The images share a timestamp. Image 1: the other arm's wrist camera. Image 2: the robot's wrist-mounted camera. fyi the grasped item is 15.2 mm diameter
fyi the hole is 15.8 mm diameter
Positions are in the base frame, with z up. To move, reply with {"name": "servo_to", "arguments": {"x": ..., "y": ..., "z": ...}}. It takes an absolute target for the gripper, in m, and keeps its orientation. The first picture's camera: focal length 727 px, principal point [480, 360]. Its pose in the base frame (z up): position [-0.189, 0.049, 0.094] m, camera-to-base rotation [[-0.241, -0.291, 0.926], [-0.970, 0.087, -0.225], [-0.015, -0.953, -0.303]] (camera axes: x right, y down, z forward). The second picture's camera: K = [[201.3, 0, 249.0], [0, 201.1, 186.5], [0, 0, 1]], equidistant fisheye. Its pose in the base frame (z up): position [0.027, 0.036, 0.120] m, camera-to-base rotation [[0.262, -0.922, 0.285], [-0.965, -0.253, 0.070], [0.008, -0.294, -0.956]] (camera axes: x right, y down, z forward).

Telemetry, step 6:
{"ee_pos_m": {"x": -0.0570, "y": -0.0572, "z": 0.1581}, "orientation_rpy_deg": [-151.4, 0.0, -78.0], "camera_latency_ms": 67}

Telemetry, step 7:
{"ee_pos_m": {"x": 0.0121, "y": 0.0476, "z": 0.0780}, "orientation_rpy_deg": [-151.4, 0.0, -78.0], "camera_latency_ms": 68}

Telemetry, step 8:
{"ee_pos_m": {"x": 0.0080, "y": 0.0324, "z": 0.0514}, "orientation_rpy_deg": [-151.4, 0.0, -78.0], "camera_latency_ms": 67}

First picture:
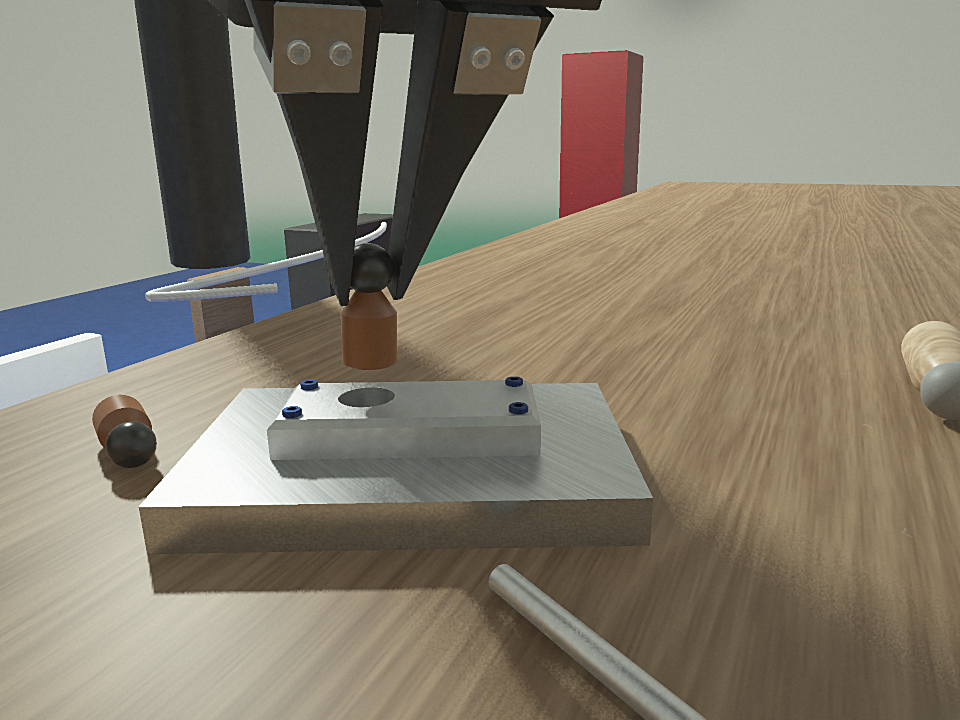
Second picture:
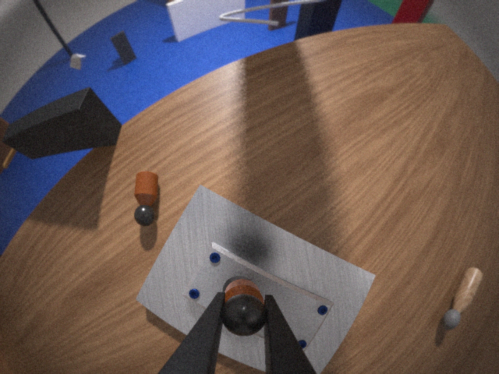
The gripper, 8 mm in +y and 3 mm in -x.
{"name": "servo_to", "arguments": {"x": 0.0050, "y": 0.0404, "z": 0.0514}}
